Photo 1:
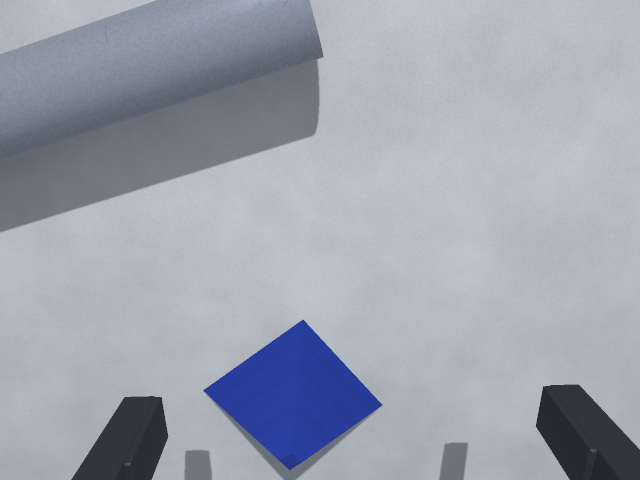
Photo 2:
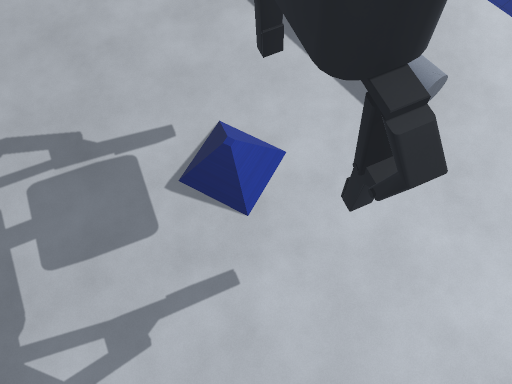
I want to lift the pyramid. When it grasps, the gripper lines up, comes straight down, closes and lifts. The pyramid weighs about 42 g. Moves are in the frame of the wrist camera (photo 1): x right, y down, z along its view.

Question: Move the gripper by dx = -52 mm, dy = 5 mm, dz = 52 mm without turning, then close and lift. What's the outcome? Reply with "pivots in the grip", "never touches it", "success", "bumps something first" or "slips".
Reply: slips

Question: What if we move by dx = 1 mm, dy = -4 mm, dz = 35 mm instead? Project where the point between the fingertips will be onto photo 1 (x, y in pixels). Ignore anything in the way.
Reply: [347, 365]

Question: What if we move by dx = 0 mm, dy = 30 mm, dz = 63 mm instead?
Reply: [342, 424]

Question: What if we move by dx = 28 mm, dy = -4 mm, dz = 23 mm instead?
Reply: [429, 373]

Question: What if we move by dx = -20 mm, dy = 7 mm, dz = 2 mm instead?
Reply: [284, 431]
